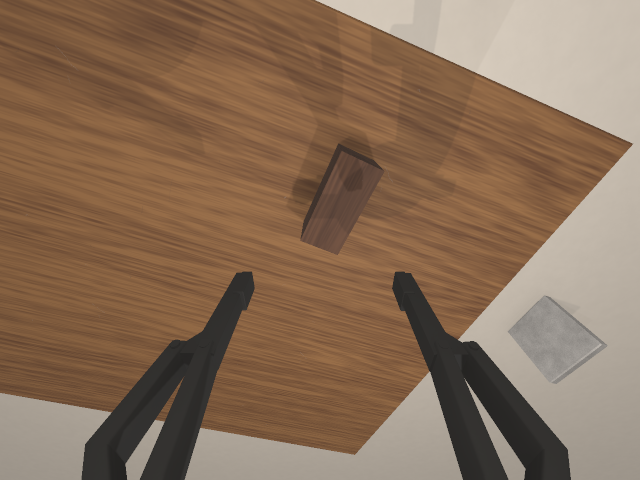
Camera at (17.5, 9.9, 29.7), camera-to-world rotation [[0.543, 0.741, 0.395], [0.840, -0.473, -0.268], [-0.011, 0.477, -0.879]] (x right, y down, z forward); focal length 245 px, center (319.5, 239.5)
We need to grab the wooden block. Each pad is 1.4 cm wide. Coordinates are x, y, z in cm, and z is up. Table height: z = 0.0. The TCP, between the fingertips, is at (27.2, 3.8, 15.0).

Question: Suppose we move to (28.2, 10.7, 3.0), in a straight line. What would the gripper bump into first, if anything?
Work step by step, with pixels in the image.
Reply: Path of the gripper's tip: (323, 280) to (380, 193)
Height above the table: 15.0 cm to 3.0 cm
After 11.1 cm, a finger hits the wooden block at (315, 212).
Answer: The wooden block

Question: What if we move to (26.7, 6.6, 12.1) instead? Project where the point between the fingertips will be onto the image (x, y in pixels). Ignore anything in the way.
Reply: (349, 238)

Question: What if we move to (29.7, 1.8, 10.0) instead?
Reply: (320, 274)
